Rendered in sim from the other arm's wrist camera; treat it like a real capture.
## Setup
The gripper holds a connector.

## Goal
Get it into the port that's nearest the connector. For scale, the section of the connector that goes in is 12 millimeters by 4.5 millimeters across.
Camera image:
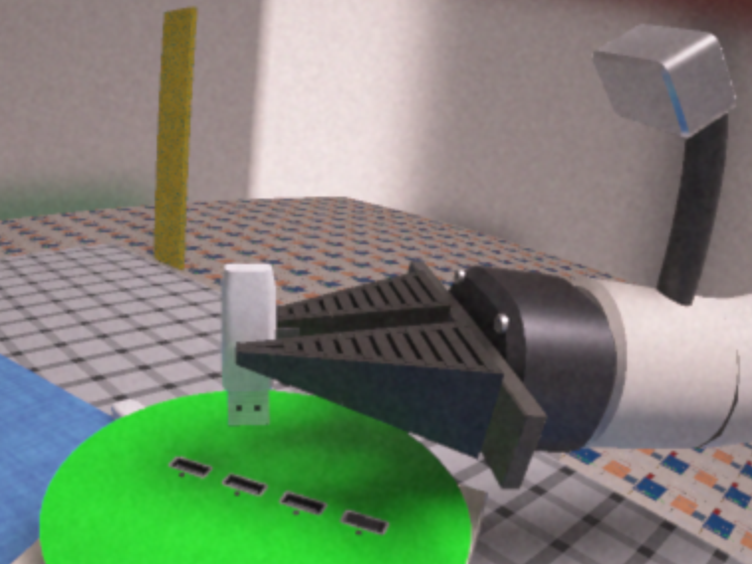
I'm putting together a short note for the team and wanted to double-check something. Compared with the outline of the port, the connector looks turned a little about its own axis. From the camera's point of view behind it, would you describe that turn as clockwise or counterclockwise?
Counterclockwise
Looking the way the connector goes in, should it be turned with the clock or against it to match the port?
With it
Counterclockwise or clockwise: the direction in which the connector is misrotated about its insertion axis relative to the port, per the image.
counterclockwise
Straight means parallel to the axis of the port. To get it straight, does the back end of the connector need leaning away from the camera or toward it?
Toward the camera
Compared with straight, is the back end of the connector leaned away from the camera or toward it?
Away from the camera
